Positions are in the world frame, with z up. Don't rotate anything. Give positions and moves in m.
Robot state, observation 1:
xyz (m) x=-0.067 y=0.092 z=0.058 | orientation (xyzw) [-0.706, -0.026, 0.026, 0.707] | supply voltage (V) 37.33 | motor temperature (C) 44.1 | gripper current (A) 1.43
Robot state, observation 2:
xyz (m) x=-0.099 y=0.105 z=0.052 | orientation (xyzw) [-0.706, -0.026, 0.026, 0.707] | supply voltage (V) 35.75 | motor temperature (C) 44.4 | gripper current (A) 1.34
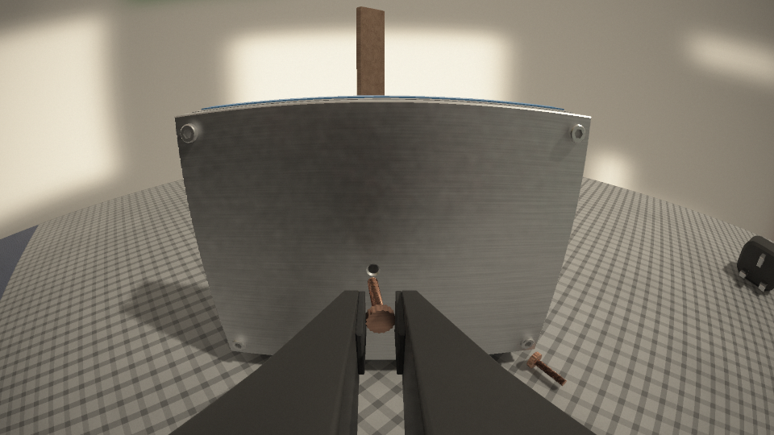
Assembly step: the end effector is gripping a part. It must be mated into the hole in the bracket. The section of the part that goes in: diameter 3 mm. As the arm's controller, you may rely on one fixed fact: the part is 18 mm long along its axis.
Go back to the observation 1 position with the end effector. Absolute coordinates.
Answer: x=-0.067 y=0.092 z=0.058
